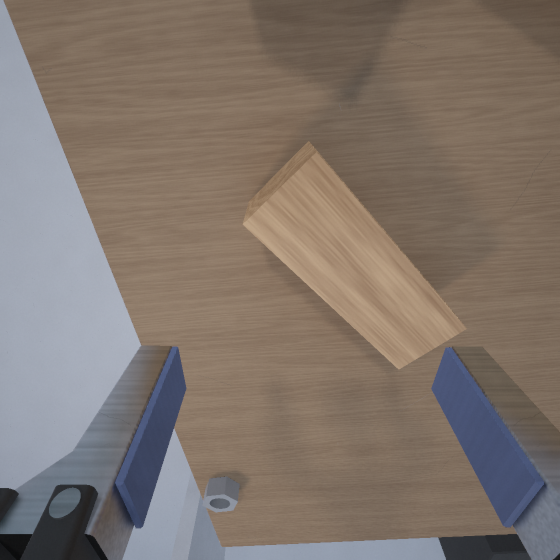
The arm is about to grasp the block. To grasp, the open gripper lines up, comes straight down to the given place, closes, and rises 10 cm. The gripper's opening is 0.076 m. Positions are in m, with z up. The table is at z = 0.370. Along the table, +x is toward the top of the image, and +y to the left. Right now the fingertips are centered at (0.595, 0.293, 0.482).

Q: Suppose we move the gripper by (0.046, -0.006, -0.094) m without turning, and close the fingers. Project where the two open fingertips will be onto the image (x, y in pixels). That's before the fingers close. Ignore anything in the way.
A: (232, 154) and (389, 156)

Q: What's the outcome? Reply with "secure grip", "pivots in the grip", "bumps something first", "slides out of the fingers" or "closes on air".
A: slides out of the fingers

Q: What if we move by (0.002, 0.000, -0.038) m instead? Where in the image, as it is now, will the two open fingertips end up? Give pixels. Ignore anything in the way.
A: (207, 293) and (397, 294)

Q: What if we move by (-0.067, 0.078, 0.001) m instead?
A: (11, 492) and (202, 492)

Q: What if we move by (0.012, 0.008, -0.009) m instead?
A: (158, 316) and (408, 317)

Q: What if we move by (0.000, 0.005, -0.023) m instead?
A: (186, 320) and (397, 320)
